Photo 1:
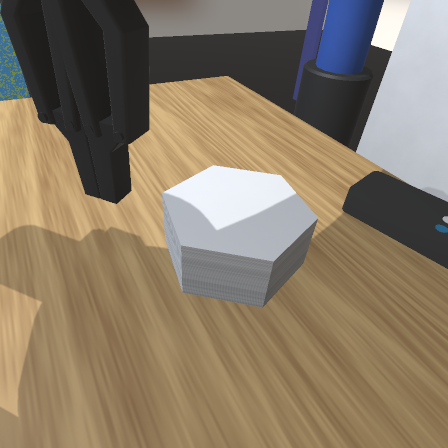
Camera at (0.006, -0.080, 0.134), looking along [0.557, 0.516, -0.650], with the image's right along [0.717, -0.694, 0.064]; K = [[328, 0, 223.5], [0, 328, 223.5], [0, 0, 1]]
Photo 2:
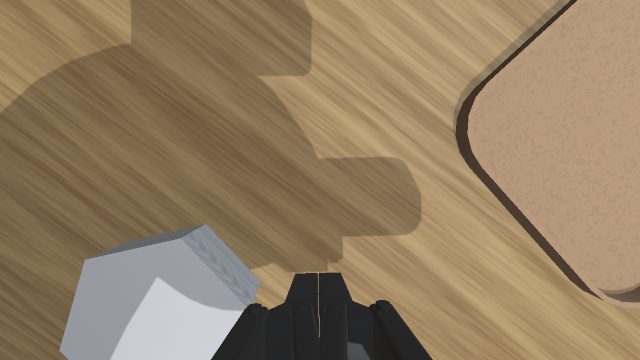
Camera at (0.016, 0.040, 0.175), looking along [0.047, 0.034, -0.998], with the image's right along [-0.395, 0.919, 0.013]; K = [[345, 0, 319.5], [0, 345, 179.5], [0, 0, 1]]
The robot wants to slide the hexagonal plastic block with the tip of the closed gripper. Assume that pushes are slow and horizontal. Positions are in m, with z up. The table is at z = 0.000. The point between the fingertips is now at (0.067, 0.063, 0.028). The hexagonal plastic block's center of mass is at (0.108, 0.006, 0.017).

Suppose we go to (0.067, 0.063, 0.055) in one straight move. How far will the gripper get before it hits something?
All the way
